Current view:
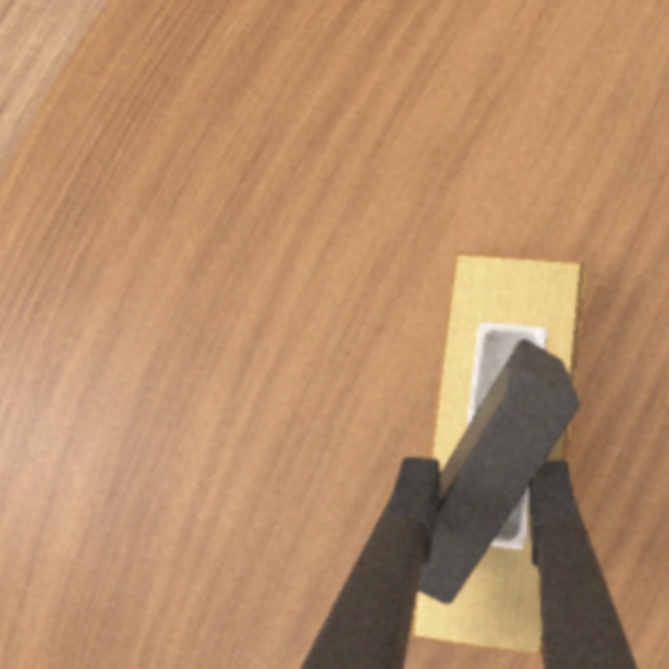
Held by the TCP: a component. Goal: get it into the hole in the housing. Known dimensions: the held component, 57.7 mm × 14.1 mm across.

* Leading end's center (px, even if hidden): (489, 439)
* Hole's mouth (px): (500, 434)
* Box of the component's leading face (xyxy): [419, 338, 564, 531]
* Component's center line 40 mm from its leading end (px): (484, 495)
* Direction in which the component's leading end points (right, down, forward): [0.00, -0.22, 0.98]
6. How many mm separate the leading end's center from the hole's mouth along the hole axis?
Hard to tell when looking along the axis: probably 3 to 23 mm. A look from the side would settle it.
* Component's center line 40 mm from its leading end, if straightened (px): (463, 429)
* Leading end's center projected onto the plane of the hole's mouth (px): (494, 441)
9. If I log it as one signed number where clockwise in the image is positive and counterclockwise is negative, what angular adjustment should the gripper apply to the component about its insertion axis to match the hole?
-25°
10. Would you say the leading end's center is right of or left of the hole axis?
Left
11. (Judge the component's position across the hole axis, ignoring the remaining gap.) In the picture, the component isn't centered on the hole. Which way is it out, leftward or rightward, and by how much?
Leftward, 1.9 mm
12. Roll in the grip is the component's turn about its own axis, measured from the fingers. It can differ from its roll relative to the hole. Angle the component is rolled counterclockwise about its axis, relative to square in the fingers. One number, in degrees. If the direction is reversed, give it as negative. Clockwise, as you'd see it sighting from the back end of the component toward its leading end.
-29
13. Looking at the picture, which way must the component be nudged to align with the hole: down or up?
Up
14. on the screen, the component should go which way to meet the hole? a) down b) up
b
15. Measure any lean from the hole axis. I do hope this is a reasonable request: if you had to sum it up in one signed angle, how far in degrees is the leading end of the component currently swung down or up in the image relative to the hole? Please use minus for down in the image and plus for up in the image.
+21°
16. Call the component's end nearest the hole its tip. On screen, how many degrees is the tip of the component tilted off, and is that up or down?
21°, up
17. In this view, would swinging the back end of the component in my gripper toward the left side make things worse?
No
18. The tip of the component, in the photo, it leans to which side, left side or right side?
left
